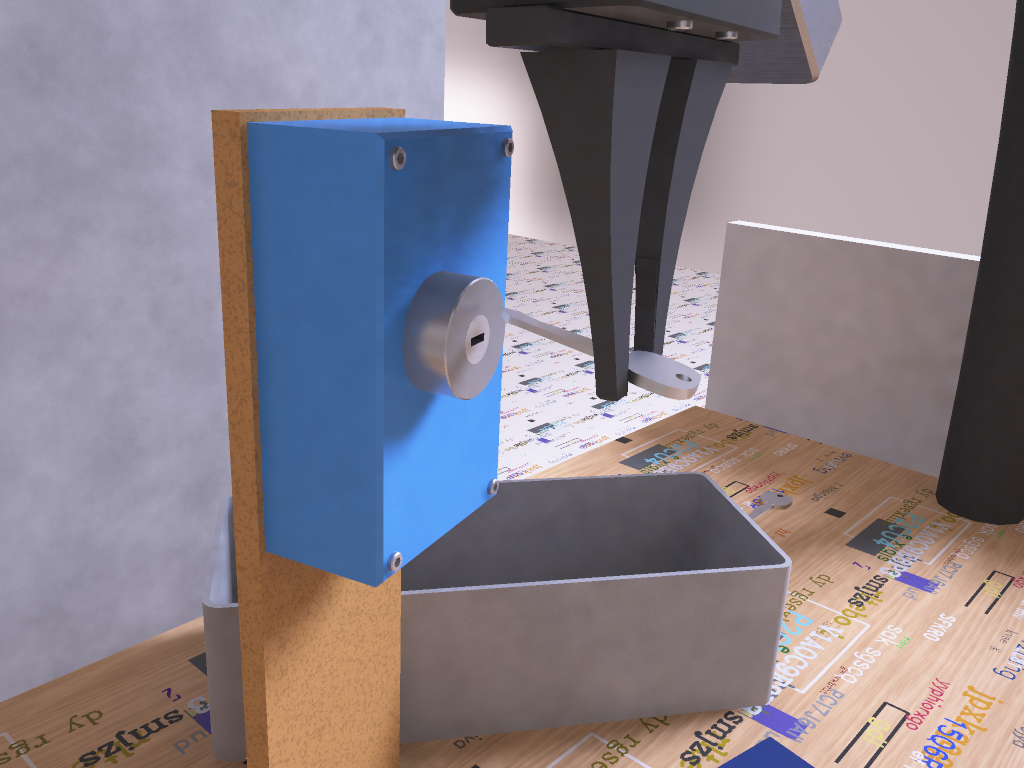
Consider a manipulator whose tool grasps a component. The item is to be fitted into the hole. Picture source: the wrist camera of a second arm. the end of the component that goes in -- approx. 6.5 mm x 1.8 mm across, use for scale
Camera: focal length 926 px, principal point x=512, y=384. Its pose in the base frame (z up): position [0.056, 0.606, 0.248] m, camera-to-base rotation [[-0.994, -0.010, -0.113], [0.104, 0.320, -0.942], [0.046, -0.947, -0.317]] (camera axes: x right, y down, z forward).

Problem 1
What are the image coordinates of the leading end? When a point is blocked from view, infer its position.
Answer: x=503, y=312

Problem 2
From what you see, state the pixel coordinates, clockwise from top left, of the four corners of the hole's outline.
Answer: x=470, y=338, x=484, y=332, x=483, y=340, x=470, y=346

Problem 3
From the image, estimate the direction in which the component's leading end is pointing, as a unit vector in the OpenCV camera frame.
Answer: [-0.88, -0.37, 0.28]

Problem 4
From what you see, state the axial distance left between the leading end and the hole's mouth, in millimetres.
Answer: 3.9 mm

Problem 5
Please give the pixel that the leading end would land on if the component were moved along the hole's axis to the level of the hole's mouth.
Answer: x=490, y=310

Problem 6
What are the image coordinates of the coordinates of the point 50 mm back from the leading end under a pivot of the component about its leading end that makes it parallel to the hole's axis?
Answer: x=696, y=345

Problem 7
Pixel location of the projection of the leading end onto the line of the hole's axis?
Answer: x=491, y=342

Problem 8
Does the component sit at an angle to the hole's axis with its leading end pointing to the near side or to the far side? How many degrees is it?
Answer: near side, 7°

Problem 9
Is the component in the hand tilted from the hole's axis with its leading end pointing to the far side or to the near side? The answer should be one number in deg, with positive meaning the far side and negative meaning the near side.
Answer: -7

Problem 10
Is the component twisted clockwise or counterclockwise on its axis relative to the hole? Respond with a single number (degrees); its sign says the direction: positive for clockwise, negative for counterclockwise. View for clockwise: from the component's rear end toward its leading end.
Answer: 0

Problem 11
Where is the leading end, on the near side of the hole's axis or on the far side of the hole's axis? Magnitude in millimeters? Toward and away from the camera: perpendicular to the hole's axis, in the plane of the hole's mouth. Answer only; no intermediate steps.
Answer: far side, 4.1 mm

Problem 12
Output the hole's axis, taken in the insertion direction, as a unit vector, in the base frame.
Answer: [0.84, -0.54, 0.00]

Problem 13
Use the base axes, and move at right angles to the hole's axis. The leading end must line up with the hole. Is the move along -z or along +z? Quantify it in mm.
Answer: -z, 6.3 mm

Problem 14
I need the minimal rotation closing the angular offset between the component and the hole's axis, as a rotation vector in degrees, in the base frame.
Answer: [7, 11, -4]
